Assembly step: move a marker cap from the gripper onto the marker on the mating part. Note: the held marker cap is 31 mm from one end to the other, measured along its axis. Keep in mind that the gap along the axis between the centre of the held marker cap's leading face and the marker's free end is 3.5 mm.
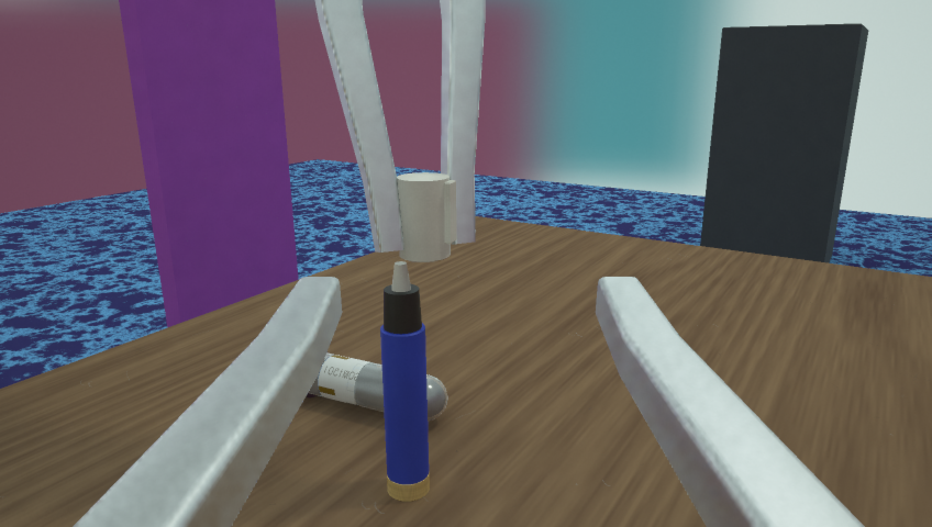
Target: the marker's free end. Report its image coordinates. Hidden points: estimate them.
[400, 263]
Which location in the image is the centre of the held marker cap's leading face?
[425, 255]
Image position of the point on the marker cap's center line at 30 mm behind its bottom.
[423, 179]
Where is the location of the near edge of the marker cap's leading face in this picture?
[425, 262]
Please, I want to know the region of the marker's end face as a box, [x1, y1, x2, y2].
[394, 261, 406, 264]
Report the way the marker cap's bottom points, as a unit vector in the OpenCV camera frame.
[0.00, 0.96, 0.29]
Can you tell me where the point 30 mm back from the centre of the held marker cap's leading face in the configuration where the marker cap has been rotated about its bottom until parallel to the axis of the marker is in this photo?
[423, 179]
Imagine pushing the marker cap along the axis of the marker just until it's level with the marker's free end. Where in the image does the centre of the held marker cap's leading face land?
[425, 263]
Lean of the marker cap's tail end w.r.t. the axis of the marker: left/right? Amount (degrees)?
0°
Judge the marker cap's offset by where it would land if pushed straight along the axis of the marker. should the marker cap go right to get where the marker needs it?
no
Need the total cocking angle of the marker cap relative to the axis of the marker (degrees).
0°
